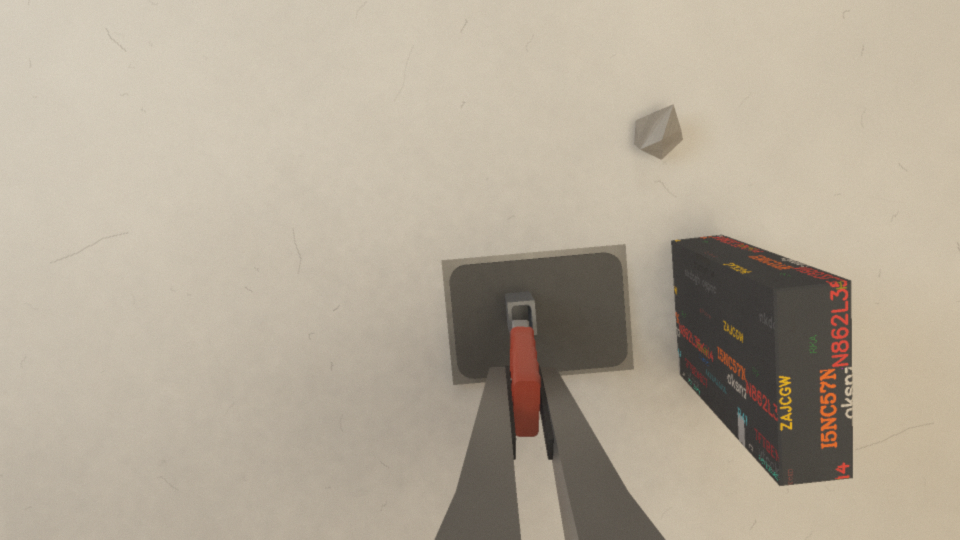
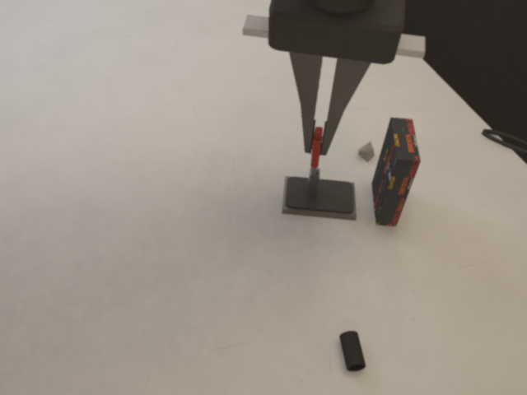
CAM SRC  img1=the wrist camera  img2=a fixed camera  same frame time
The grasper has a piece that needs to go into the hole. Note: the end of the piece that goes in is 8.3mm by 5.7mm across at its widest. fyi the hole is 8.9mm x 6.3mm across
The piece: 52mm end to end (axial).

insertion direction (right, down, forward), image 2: [-0.05, 0.73, 0.69]

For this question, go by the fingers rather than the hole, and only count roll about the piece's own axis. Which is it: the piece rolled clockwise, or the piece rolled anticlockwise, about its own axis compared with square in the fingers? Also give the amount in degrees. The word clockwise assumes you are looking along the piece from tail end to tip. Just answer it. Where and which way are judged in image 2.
0.0°
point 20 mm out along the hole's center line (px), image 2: [317, 155]
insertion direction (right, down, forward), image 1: [0.00, -0.10, 1.00]
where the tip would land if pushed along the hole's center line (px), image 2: [313, 174]
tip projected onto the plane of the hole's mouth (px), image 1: [519, 329]
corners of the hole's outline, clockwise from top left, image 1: [511, 306], [530, 304], [532, 330], [514, 332]
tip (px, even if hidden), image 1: [520, 331]
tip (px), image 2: [313, 172]
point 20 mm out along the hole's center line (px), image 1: [526, 329]
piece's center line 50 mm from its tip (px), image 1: [526, 404]

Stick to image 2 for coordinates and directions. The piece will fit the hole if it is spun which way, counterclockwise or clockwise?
counterclockwise

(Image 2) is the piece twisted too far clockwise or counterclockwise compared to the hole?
clockwise
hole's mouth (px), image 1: [522, 318]
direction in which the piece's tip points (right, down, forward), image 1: [0.03, -0.30, 0.95]

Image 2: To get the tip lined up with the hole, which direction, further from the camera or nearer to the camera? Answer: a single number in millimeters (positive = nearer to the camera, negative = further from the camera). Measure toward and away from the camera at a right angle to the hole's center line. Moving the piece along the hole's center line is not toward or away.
-3.7

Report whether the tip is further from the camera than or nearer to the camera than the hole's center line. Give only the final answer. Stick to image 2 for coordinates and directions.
nearer
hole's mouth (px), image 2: [314, 172]
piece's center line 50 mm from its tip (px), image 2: [317, 135]

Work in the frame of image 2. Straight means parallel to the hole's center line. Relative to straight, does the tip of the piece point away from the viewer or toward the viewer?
away

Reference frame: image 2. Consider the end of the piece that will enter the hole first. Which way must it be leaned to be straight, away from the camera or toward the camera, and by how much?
Toward the camera, 11.6°

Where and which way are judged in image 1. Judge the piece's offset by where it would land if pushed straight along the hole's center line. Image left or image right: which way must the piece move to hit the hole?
Image right

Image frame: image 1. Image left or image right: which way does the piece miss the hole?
Image left

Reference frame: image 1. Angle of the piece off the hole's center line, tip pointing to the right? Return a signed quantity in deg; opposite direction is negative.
+1.5
